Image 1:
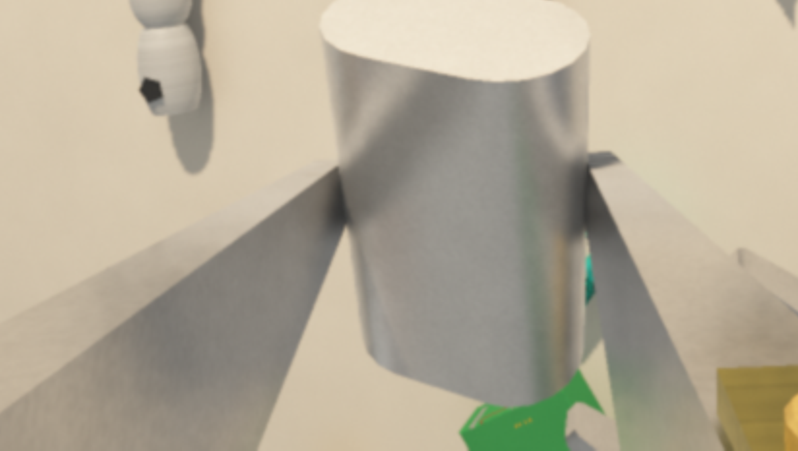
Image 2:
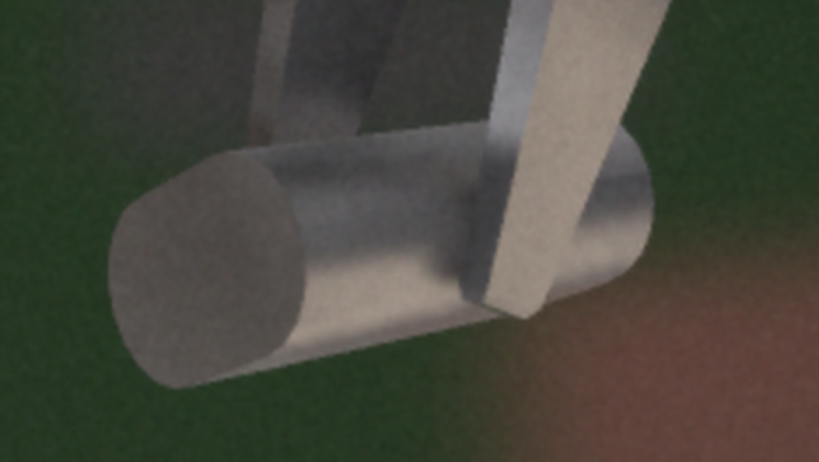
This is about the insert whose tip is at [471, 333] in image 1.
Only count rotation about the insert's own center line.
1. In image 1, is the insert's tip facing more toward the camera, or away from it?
away
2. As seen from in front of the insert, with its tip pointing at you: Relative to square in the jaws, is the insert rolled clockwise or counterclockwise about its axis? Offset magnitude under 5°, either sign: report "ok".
counterclockwise
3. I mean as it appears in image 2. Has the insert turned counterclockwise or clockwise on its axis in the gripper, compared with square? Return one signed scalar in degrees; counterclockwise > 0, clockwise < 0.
+22.6
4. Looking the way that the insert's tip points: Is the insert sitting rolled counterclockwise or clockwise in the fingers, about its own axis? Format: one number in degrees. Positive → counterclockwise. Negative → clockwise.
-22.6
